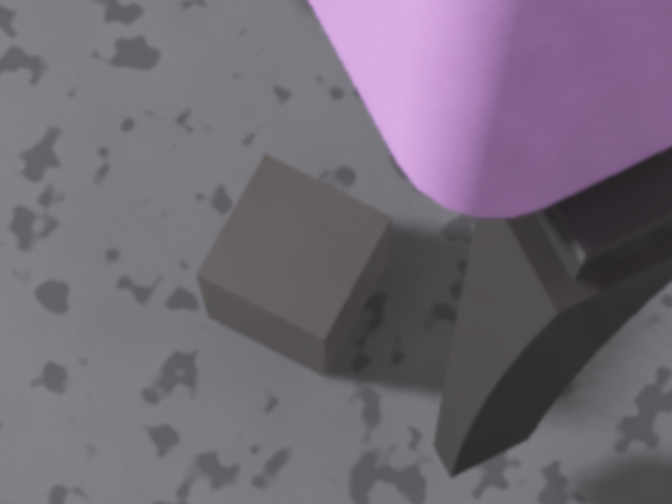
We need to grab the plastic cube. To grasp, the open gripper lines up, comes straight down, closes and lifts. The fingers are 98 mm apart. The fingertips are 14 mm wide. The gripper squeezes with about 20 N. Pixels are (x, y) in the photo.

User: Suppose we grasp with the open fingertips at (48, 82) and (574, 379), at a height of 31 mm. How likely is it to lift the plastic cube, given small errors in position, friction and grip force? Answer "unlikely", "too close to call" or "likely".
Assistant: unlikely
